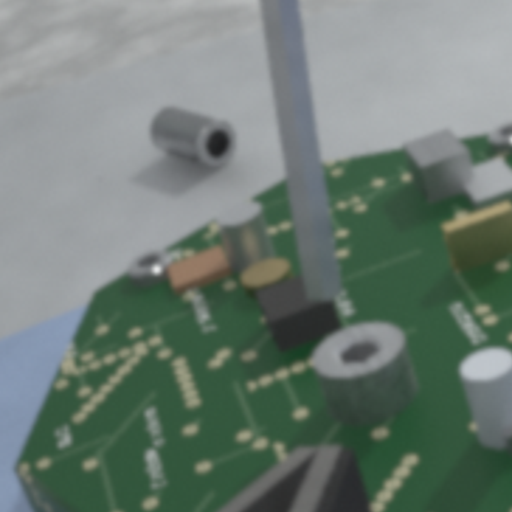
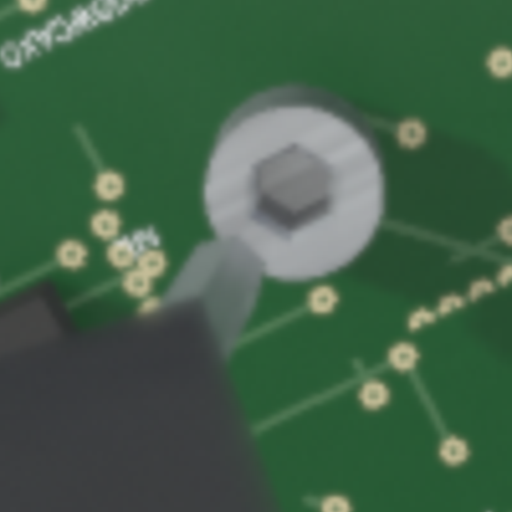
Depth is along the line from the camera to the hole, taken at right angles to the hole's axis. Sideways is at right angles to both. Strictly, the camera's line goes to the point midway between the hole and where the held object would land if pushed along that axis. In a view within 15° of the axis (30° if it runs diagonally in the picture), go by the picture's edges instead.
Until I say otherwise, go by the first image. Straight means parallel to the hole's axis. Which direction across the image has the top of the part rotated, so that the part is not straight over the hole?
Right
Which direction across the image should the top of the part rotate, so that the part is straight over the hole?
Left
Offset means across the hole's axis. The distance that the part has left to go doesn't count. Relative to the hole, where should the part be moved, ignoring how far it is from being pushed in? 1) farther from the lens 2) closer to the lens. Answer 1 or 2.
2
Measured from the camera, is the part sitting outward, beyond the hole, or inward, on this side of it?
Outward
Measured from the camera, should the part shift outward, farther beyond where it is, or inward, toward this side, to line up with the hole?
Inward
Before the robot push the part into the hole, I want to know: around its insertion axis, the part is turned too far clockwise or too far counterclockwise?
Too far clockwise
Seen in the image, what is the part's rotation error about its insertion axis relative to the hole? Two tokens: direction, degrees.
clockwise 10.9
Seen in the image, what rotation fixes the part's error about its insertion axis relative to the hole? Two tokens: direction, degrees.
anticlockwise 10.9
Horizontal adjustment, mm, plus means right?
1.8 mm
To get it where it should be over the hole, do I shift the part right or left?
right
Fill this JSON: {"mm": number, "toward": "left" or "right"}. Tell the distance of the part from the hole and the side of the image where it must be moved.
{"mm": 1.8, "toward": "right"}
